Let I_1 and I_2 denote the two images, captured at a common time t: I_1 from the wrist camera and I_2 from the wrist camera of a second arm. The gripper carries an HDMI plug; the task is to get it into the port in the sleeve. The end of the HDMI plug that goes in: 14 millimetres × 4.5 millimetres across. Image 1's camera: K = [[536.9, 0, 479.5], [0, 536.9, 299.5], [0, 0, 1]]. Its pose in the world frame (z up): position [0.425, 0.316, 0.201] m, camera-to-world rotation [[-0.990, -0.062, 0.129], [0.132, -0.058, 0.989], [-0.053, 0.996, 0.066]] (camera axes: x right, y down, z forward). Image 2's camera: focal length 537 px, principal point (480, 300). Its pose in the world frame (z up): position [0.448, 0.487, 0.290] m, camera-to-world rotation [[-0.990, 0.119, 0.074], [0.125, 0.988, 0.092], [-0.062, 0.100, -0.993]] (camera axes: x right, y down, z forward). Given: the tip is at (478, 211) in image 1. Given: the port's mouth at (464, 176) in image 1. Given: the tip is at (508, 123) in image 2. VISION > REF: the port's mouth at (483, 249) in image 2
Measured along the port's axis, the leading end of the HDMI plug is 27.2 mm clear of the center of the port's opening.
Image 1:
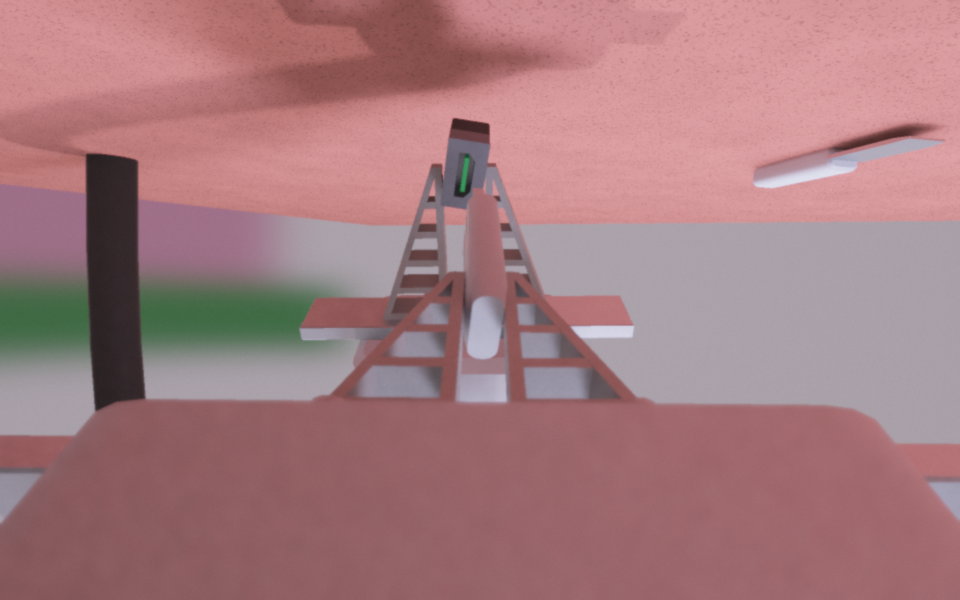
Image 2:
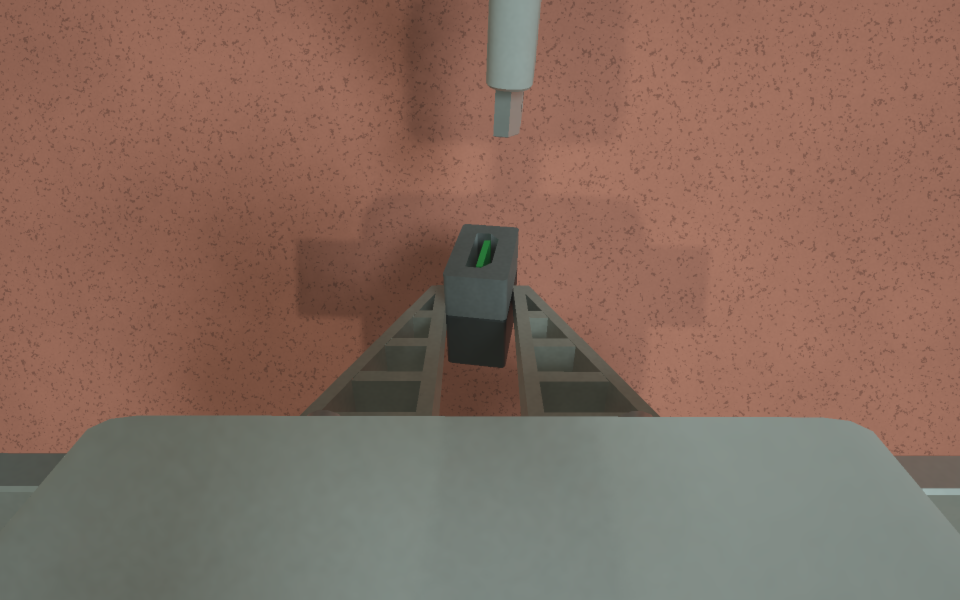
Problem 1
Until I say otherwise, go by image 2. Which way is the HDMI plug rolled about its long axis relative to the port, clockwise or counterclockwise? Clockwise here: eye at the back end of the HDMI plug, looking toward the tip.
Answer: counterclockwise

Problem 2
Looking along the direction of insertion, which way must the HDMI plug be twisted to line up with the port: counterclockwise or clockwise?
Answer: clockwise

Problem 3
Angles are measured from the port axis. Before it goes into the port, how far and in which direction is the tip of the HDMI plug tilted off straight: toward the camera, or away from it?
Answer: 4° away from the camera

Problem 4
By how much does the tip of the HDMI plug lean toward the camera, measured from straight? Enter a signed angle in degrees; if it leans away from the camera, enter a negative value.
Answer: -4°

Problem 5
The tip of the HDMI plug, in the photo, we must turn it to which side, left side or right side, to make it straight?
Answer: right

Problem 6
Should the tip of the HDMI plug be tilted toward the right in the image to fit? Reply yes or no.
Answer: yes

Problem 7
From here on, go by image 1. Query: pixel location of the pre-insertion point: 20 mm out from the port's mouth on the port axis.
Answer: (462, 201)

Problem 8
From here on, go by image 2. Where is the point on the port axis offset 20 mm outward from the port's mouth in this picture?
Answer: (482, 160)

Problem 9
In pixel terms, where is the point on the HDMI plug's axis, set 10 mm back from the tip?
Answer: (512, 67)

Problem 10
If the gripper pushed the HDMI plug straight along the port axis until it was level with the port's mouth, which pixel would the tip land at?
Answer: (505, 249)

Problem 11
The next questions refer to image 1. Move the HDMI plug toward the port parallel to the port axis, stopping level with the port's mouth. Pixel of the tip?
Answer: (479, 176)
